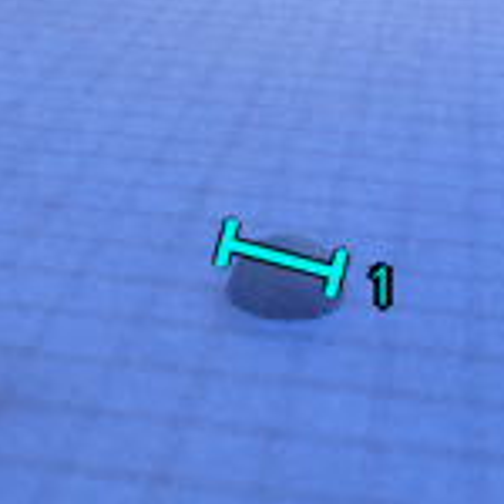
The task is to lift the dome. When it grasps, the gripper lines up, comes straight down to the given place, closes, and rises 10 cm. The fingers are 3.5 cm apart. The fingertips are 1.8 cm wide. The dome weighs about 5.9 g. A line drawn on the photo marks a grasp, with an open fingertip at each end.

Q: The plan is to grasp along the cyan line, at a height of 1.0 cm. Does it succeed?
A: No.
